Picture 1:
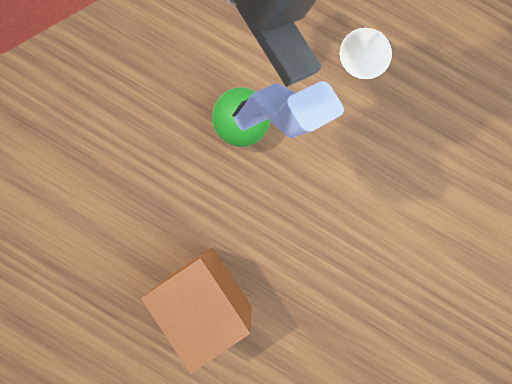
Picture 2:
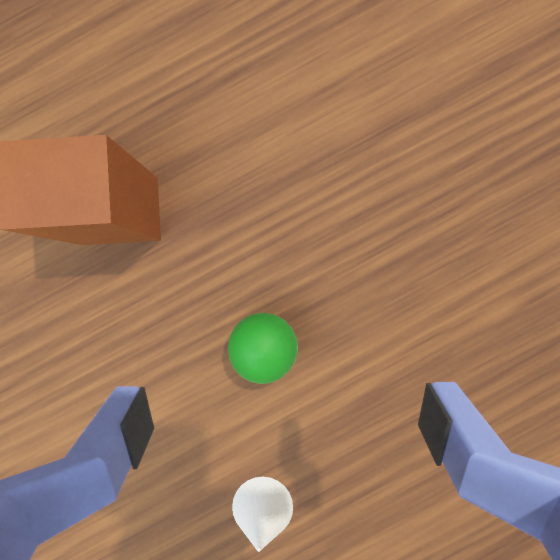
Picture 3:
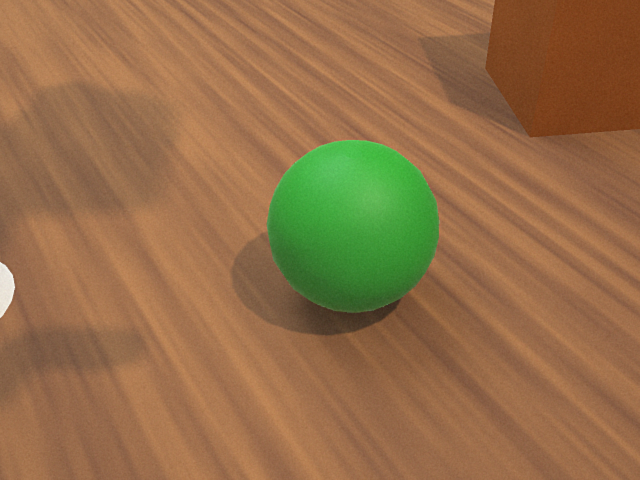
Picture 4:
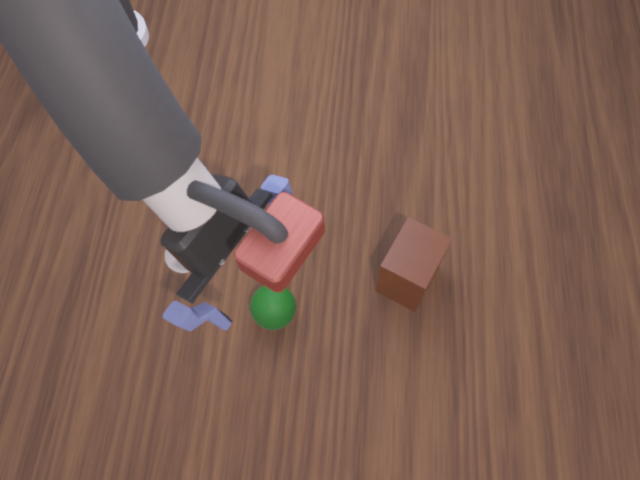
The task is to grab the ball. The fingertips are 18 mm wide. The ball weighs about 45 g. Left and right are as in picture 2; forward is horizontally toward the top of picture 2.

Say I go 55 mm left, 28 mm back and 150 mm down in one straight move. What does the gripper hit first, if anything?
The ball
